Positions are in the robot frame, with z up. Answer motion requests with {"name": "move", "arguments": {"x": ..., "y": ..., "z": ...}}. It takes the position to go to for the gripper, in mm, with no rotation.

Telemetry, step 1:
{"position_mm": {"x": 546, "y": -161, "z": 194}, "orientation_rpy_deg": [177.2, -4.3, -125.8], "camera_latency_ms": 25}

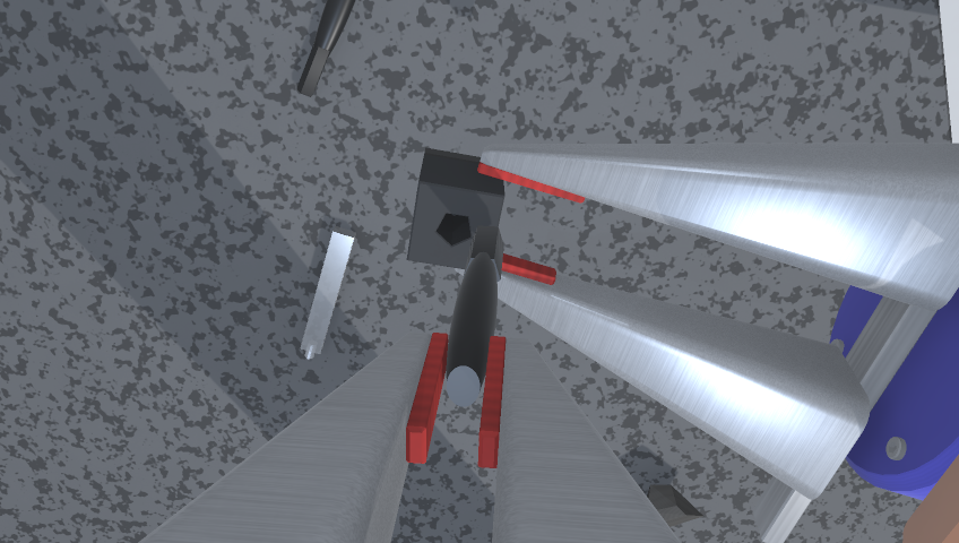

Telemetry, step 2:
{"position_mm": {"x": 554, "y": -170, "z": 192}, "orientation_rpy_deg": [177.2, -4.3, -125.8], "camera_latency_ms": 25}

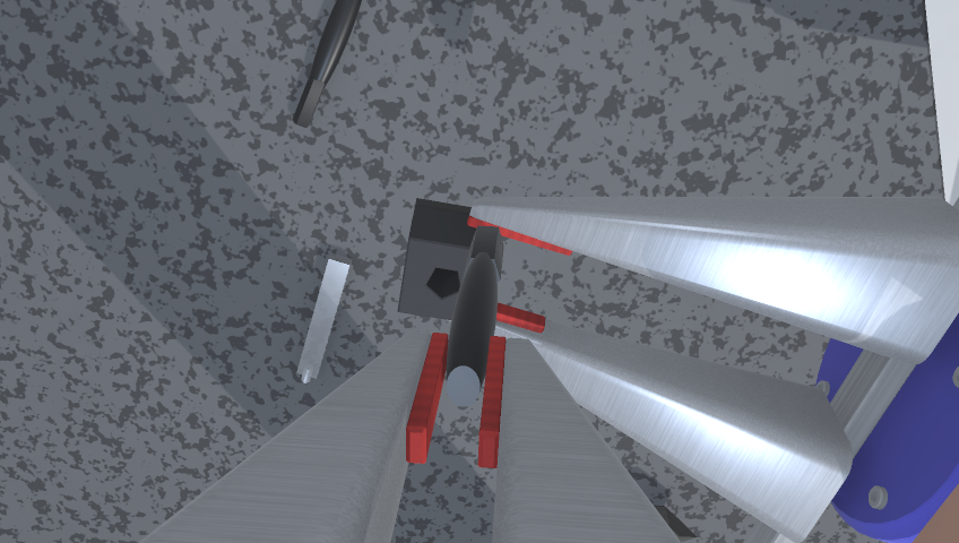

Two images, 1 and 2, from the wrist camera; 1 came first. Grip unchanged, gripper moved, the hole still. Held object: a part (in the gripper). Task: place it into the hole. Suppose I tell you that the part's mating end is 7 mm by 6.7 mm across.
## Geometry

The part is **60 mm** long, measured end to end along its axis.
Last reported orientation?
[177.2, -4.3, -125.8]

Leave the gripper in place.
{"name": "move", "arguments": {"x": 554, "y": -170, "z": 192}}

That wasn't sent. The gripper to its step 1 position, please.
{"name": "move", "arguments": {"x": 546, "y": -161, "z": 194}}
